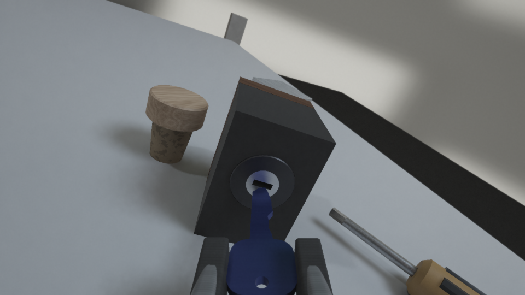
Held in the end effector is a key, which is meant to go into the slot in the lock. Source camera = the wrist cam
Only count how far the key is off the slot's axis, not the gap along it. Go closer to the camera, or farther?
Closer.

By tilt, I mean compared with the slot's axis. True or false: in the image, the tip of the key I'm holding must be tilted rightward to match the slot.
False

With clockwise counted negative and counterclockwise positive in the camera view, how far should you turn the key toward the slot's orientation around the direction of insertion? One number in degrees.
-20°

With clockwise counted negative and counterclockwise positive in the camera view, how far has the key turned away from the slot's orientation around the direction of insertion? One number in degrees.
+20°
